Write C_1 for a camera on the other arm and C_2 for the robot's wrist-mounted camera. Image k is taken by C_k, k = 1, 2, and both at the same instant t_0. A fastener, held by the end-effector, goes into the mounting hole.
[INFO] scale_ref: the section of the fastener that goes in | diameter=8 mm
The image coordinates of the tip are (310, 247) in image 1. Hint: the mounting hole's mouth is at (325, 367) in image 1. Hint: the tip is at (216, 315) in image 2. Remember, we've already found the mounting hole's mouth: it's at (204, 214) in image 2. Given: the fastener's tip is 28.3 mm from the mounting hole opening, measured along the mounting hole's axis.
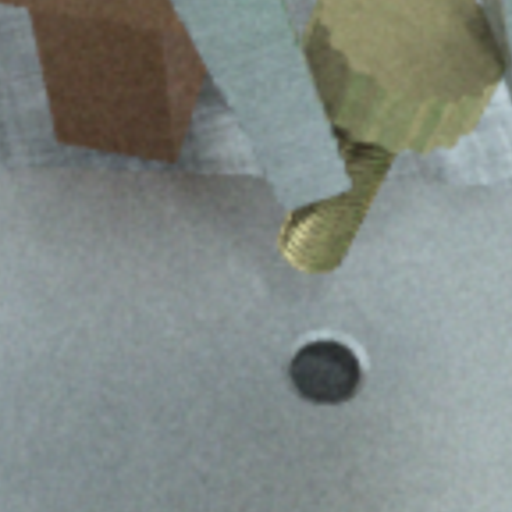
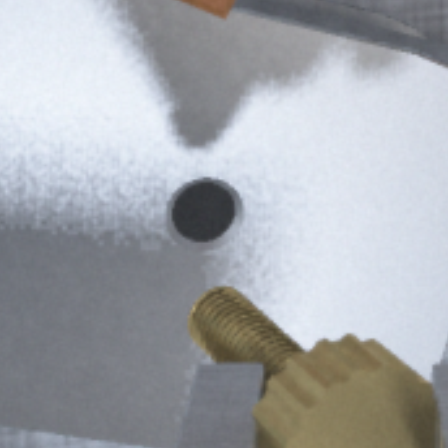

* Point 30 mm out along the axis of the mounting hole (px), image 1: (327, 233)
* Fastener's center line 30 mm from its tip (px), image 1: (398, 60)
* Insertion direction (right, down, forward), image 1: [0.01, 0.57, 0.82]
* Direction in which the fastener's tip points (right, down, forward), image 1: [-0.28, 0.62, 0.73]
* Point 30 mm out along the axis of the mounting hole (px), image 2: (236, 318)
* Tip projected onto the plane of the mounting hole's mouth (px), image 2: (189, 218)
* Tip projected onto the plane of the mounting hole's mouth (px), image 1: (309, 372)
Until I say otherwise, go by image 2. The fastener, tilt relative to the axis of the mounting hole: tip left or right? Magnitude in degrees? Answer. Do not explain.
Left, 17 deg
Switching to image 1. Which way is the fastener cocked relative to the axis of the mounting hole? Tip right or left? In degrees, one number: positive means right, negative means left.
-17
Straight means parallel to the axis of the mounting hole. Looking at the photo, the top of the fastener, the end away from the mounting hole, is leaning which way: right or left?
right
